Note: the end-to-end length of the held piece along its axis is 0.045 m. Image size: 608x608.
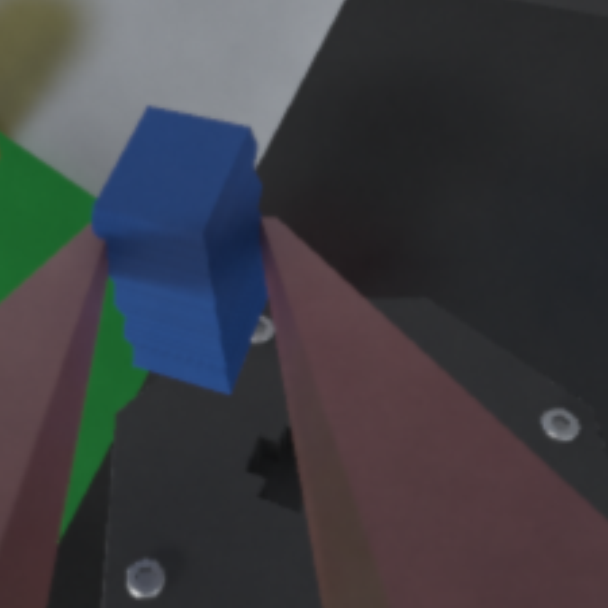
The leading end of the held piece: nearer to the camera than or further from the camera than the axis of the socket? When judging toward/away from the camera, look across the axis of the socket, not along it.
further
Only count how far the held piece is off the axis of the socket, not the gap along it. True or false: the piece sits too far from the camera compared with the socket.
True
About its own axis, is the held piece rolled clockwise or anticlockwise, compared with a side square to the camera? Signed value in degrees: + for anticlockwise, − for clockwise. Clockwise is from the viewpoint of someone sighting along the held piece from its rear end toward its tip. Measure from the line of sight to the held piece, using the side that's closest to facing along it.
-30
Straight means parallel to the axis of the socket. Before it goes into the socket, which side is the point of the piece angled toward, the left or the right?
It's angled toward the right.
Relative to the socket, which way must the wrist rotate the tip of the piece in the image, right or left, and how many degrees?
Left, 3 degrees
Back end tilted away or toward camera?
toward
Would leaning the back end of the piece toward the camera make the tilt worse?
Yes
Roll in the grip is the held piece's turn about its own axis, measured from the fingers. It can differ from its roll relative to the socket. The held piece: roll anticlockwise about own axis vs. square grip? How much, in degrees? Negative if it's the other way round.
-21
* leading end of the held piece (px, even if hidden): (208, 350)
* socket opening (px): (292, 466)
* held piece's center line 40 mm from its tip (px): (177, 190)
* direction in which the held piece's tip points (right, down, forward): [0.12, 0.66, 0.74]
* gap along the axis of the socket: 22 mm
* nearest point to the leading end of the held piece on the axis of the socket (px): (295, 392)
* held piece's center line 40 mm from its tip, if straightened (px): (196, 169)
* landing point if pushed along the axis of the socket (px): (212, 425)
